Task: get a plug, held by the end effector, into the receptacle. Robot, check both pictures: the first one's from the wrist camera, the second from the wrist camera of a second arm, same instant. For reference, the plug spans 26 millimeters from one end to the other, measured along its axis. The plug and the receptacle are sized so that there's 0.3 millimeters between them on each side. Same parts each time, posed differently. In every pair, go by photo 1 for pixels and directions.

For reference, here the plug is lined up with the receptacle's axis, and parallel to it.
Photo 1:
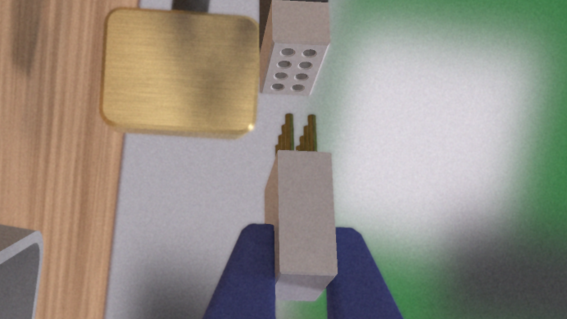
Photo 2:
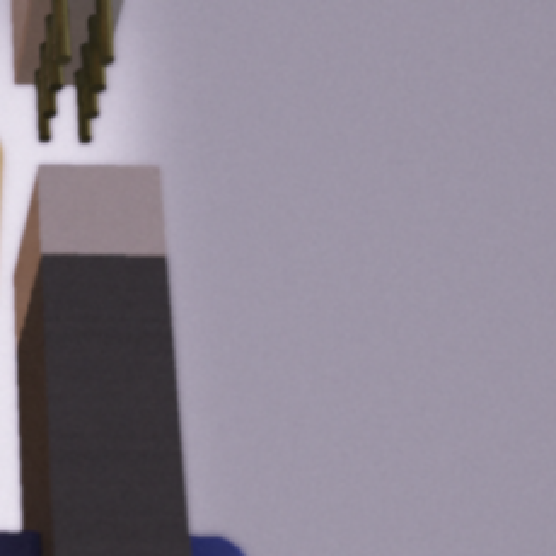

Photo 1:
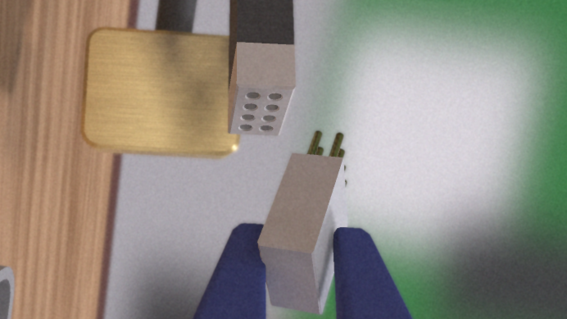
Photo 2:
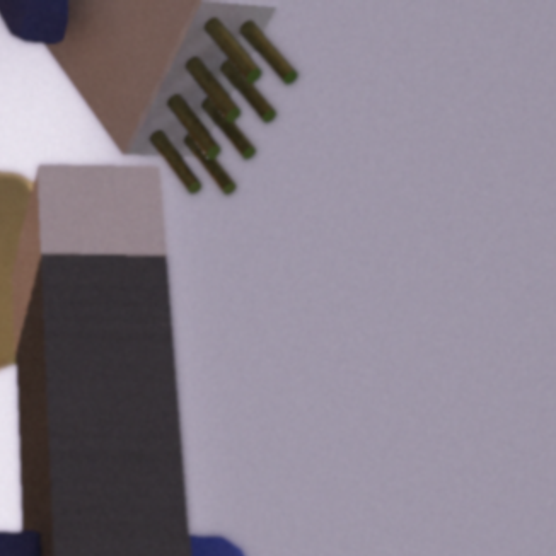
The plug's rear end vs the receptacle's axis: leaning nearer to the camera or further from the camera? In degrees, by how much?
20 degrees nearer

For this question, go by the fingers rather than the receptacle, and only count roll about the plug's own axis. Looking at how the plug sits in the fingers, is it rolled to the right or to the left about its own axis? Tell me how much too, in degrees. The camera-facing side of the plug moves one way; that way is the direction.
15 degrees left

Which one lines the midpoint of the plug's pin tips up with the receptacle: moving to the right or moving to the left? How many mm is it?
11.5 mm left

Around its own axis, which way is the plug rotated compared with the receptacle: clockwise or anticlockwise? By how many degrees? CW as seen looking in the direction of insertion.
18 degrees anticlockwise

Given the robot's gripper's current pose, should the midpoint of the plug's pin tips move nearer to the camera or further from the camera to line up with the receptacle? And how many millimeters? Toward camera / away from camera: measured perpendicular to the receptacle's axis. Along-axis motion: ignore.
5.9 mm nearer
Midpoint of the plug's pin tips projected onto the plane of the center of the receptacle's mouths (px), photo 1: x=329, y=127

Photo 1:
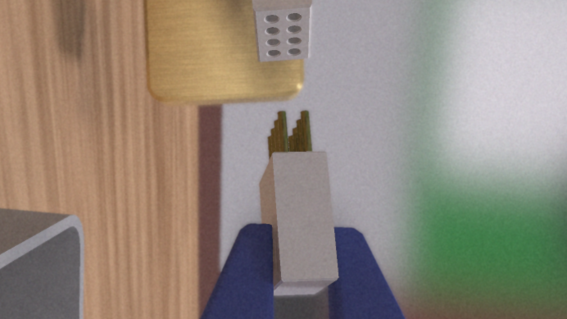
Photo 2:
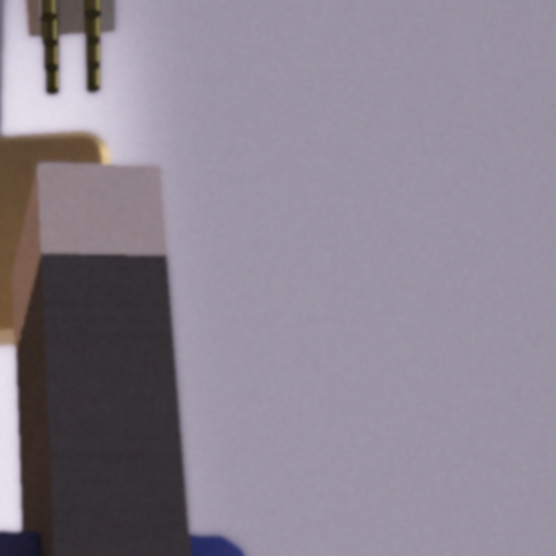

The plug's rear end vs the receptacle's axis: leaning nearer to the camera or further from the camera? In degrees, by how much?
4 degrees further

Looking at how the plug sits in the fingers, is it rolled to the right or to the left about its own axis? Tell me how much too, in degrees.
0 degrees

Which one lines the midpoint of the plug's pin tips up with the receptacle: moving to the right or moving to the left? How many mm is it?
0.1 mm right

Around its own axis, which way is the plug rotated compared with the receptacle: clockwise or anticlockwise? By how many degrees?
10 degrees clockwise

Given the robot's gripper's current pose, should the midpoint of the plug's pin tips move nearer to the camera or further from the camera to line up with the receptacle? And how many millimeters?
0.3 mm nearer
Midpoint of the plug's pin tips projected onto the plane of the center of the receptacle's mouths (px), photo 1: x=282, y=37

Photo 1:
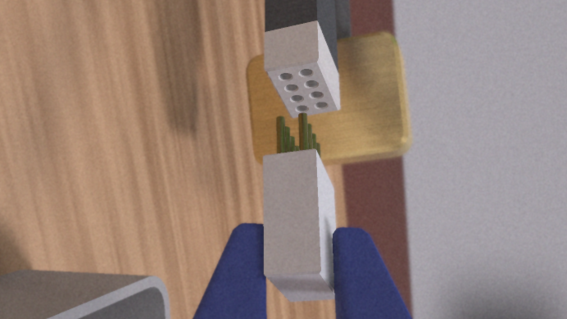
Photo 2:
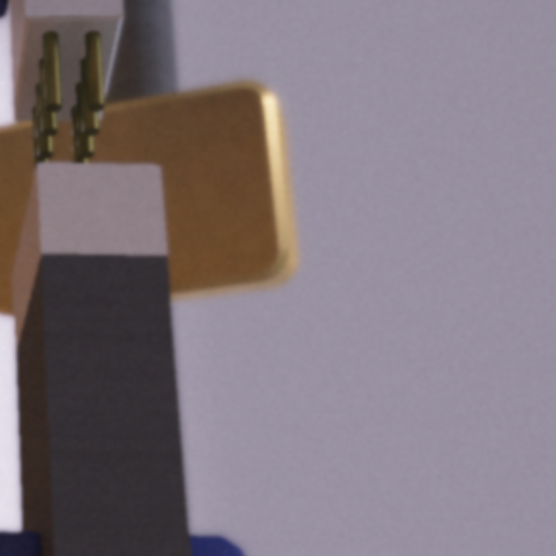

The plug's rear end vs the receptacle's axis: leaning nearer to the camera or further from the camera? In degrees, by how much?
3 degrees further

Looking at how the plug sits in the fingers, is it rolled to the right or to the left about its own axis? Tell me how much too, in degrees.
23 degrees left

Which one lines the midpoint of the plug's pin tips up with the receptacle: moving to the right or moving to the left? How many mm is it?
1.0 mm right

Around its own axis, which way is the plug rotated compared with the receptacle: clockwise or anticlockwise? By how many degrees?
3 degrees clockwise

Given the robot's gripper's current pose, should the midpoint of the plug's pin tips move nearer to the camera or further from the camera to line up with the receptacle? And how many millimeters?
4.6 mm further
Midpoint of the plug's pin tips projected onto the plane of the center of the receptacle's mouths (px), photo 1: x=297, y=76
